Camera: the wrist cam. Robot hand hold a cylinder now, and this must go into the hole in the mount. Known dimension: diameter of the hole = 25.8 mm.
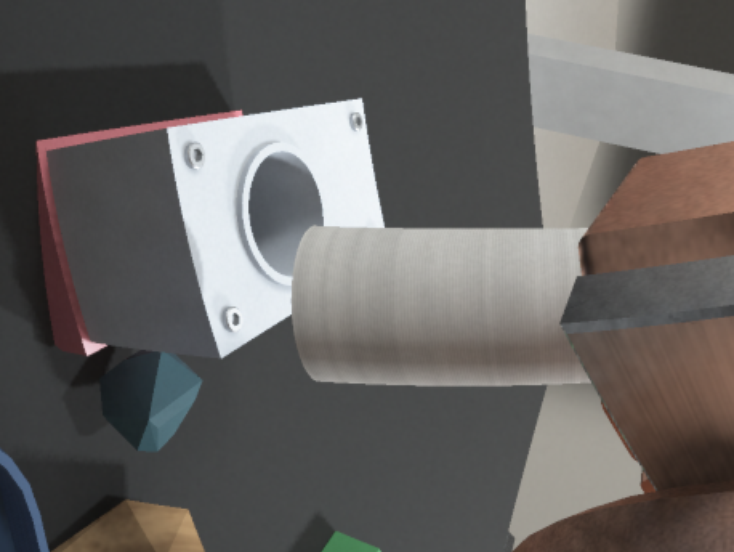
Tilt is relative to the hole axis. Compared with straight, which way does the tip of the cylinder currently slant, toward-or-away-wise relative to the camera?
Toward the camera

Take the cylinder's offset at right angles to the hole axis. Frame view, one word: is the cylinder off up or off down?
down

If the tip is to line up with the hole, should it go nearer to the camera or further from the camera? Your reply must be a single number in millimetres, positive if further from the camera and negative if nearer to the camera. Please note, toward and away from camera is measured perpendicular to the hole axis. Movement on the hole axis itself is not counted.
+24.6

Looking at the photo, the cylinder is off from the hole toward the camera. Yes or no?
Yes

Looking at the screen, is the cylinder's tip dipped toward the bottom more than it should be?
No

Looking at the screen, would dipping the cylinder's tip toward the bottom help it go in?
Yes
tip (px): x=317, y=303
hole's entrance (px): x=288, y=213
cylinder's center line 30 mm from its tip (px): x=499, y=307
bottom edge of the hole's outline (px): x=293, y=276
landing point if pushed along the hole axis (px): x=214, y=302
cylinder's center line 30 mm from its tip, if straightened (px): x=483, y=298
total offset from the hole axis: 29.4 mm
